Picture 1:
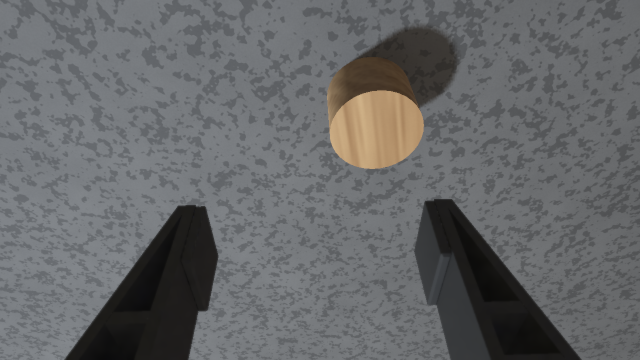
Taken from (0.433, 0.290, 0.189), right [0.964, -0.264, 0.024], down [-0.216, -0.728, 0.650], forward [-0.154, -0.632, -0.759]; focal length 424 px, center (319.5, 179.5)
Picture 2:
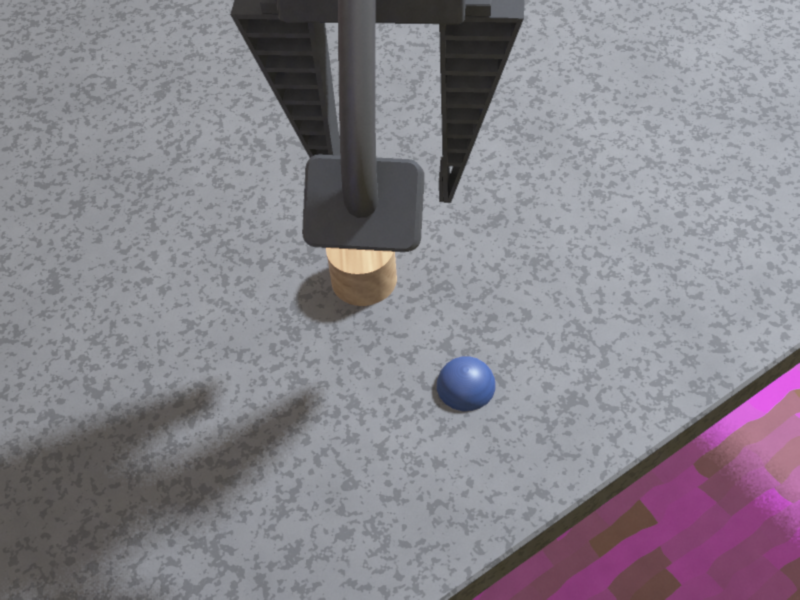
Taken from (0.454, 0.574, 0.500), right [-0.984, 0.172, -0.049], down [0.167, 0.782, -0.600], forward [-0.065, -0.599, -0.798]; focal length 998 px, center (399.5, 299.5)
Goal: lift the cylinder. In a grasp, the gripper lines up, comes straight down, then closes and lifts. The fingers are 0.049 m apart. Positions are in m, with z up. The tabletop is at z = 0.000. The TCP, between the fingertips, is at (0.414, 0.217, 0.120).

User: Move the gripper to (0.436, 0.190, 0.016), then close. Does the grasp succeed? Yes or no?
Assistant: Yes

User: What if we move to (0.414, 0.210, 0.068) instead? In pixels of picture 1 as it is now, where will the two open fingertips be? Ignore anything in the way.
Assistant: (247, 130) and (390, 127)

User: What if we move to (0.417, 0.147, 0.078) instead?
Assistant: (309, 266) and (426, 263)

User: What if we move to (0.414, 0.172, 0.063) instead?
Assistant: (283, 200) and (403, 197)

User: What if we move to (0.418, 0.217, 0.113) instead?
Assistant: (234, 205) and (430, 201)

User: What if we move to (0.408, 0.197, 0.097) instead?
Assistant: (237, 223) and (393, 219)

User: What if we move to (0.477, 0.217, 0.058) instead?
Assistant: (423, 51) and (572, 48)
